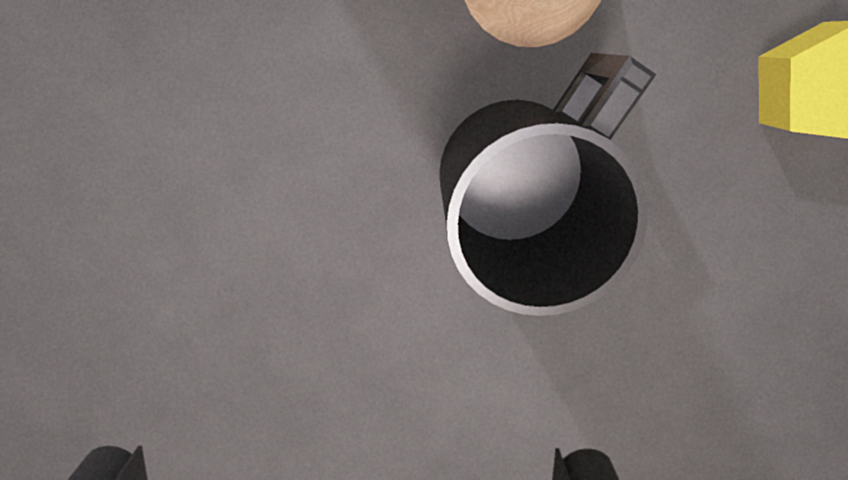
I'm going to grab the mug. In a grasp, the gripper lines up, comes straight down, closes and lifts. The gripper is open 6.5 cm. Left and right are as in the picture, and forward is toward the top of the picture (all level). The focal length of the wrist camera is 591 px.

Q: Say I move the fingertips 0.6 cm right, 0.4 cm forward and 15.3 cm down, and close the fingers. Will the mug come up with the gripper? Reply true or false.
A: true
